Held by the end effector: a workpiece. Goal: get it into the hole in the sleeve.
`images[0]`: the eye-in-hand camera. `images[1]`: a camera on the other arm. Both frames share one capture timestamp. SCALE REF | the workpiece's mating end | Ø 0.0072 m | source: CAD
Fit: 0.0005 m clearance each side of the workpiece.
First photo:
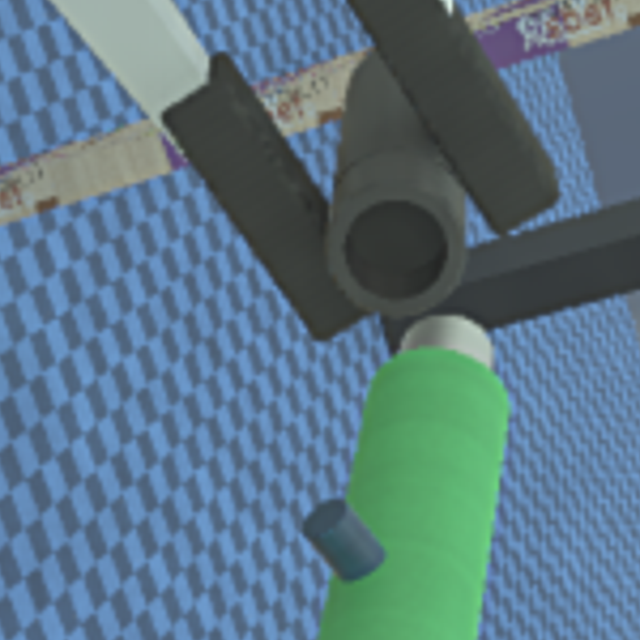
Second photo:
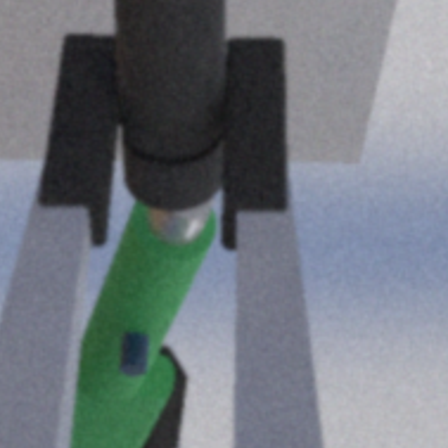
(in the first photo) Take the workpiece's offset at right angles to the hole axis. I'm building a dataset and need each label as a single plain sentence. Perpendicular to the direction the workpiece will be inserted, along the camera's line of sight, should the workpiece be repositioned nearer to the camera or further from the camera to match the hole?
It should be repositioned nearer to the camera.
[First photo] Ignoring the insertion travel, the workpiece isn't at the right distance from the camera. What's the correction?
Bring it closer to the camera.
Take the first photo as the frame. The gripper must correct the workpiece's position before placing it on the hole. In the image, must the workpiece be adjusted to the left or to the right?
To the left
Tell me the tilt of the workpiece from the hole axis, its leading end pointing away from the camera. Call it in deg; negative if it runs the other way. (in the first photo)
-17
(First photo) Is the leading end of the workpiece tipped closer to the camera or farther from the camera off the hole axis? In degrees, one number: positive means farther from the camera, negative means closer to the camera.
-17
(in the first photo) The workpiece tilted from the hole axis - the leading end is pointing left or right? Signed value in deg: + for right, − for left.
5
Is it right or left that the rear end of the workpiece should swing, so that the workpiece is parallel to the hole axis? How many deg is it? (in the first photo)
5° right
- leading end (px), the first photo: [447, 350]
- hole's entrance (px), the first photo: [395, 250]
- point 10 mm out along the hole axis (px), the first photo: [393, 295]
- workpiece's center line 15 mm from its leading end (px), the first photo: [425, 479]
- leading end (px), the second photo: [186, 193]
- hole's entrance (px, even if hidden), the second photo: [173, 176]
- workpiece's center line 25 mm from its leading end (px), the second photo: [144, 288]
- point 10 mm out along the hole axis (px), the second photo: [175, 236]
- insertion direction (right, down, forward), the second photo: [0.00, -0.79, -0.62]
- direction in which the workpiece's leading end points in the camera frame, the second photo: [0.23, -0.62, -0.75]
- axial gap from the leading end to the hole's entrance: 9 mm
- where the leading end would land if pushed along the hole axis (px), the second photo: [185, 137]
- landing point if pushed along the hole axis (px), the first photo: [448, 307]
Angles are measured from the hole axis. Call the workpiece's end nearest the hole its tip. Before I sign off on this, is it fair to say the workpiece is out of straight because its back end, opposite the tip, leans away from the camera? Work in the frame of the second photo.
Yes
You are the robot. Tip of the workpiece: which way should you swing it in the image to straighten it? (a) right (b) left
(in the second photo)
b
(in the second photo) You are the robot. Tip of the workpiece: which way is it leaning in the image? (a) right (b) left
a
